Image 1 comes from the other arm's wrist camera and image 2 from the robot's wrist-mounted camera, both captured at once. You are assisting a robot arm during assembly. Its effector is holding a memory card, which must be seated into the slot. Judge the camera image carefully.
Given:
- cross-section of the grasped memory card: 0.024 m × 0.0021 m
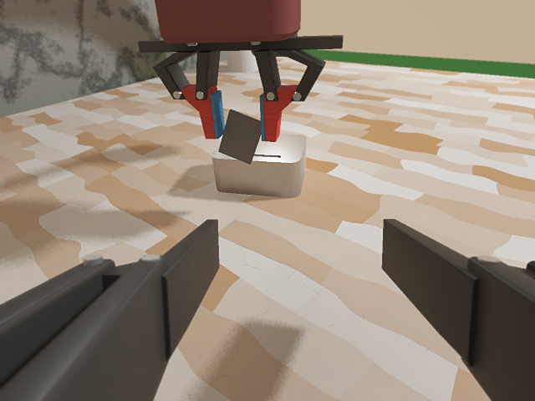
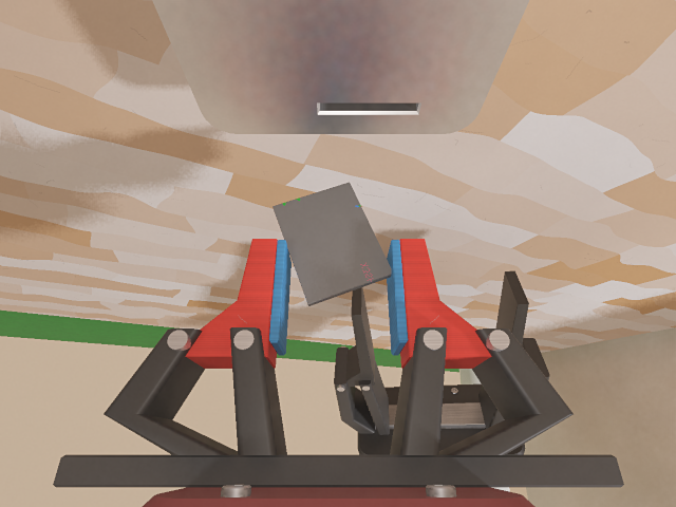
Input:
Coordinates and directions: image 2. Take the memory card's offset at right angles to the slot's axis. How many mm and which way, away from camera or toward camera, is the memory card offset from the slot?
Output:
24.1 mm away from the camera.

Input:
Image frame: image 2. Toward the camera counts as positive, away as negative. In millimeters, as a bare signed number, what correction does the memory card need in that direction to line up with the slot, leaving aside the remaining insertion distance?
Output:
24.1

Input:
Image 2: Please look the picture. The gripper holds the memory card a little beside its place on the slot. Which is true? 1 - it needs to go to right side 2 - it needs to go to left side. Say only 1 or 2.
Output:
1

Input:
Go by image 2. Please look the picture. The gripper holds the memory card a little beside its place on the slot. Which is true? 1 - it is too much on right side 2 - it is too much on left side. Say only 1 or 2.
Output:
2

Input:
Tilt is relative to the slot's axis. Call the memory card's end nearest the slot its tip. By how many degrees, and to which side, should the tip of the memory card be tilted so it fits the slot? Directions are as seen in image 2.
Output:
21° to the right
